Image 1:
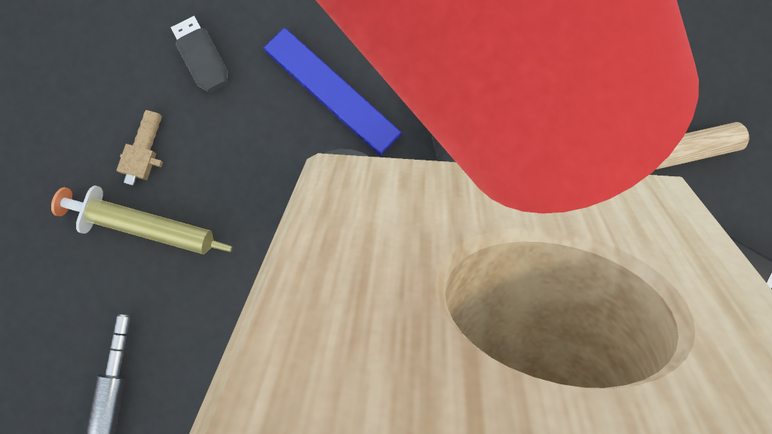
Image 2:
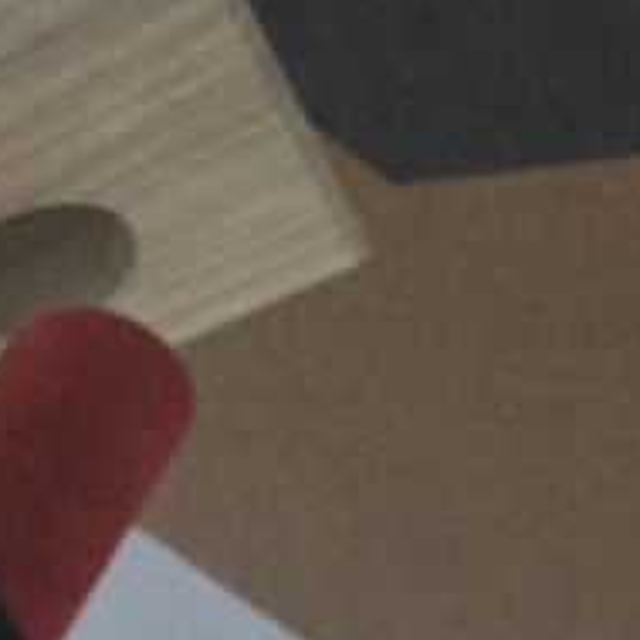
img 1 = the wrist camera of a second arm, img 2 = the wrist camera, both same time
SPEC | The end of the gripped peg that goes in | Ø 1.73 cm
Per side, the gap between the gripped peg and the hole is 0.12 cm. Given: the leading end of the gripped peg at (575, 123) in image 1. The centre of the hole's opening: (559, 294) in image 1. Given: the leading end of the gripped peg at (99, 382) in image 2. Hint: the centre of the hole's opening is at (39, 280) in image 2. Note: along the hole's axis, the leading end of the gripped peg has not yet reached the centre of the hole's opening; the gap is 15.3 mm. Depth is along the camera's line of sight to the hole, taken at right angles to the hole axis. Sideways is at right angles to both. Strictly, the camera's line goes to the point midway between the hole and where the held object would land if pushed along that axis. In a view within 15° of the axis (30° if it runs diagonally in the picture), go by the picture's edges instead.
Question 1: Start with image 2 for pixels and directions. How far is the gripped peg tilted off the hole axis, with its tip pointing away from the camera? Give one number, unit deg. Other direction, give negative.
34

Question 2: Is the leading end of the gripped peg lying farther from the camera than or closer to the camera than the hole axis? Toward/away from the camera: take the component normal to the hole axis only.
closer

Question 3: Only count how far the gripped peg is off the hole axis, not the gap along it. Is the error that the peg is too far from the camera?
No

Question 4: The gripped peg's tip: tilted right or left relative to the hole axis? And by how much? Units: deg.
right, 27°
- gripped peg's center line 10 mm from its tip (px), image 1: (524, 32)
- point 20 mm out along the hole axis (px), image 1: (613, 67)
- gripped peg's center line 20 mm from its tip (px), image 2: (25, 488)
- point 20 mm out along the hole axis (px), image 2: (111, 433)
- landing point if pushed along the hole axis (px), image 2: (44, 267)
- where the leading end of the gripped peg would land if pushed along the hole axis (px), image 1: (540, 285)
